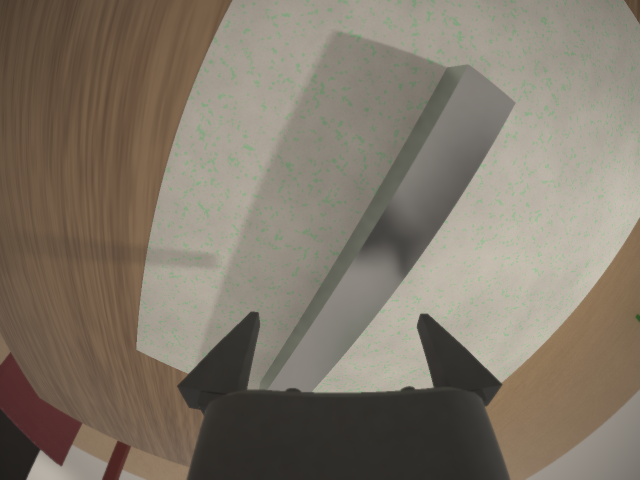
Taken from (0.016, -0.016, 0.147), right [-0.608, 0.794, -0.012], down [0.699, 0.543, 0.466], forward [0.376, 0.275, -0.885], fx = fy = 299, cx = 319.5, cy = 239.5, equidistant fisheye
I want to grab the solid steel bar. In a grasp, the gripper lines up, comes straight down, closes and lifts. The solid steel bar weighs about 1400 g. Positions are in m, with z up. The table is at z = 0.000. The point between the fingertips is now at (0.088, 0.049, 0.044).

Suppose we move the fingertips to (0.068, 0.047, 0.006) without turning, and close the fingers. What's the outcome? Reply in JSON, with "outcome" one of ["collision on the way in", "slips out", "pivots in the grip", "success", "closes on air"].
{"outcome": "pivots in the grip"}
